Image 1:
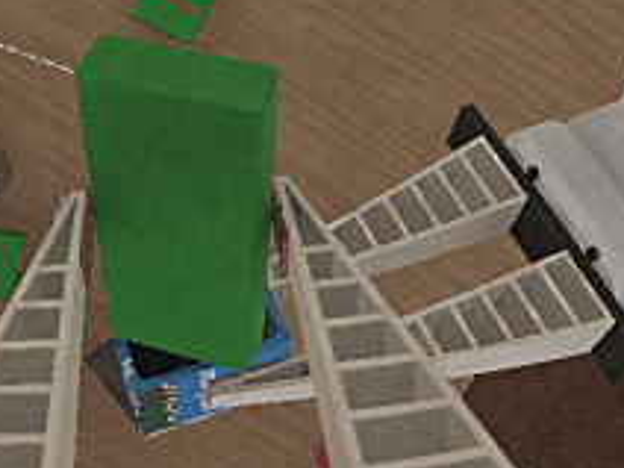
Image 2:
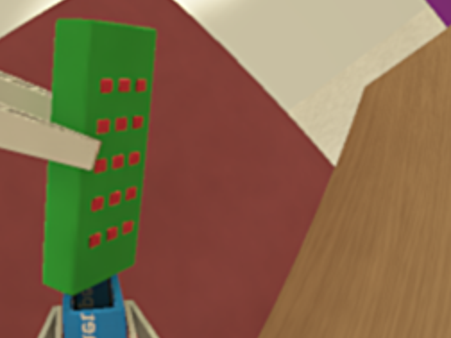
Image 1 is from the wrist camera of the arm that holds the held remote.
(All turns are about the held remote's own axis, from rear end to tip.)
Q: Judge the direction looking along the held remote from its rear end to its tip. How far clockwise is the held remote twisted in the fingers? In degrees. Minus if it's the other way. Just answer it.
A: +23.4
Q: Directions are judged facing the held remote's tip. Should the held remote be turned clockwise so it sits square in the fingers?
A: Yes
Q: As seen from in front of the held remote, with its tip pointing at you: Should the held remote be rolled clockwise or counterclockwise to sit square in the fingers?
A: Clockwise
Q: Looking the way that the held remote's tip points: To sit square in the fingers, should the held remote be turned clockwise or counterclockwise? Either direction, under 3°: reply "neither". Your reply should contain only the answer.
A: Counterclockwise
